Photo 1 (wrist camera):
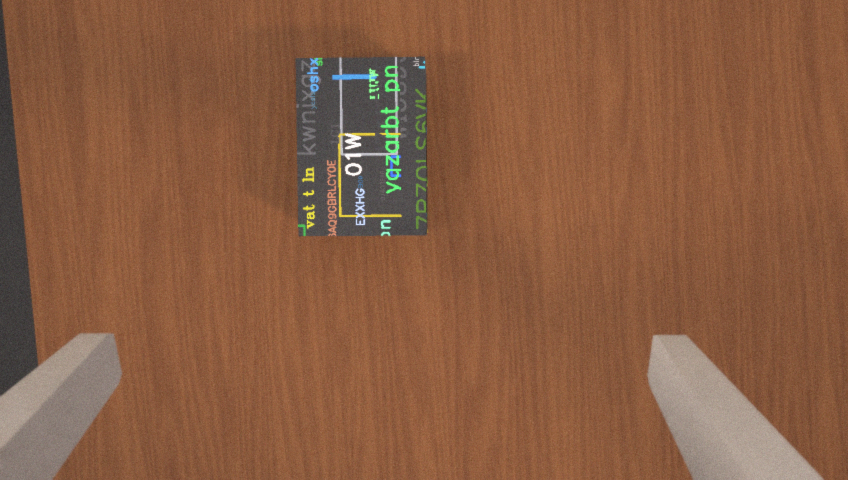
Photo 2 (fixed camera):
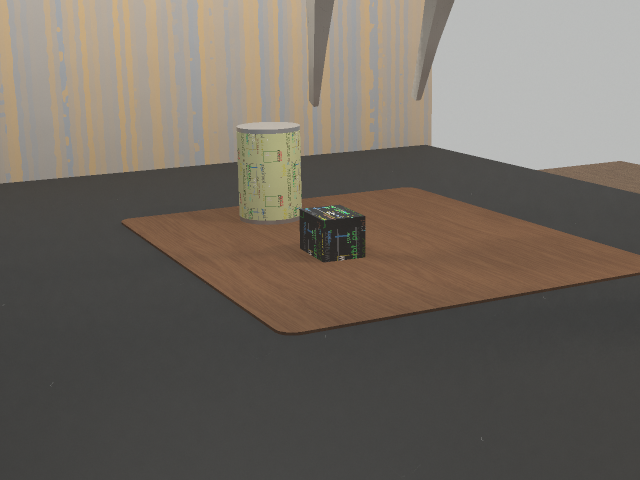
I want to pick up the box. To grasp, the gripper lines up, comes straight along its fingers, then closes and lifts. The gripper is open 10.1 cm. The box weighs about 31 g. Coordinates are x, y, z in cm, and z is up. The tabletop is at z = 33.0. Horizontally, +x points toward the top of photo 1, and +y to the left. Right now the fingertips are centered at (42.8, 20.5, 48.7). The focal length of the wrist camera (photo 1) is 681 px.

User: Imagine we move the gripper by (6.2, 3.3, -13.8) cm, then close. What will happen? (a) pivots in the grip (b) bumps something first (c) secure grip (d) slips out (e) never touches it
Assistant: c

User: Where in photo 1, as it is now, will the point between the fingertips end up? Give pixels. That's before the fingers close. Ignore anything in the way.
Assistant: (324, 121)

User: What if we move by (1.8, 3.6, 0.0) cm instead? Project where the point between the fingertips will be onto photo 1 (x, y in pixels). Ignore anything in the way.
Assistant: (192, 260)

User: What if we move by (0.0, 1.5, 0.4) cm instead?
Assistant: (297, 358)

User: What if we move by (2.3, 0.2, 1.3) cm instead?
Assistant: (366, 235)

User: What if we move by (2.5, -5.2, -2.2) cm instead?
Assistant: (628, 219)

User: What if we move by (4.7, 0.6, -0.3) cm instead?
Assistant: (350, 105)
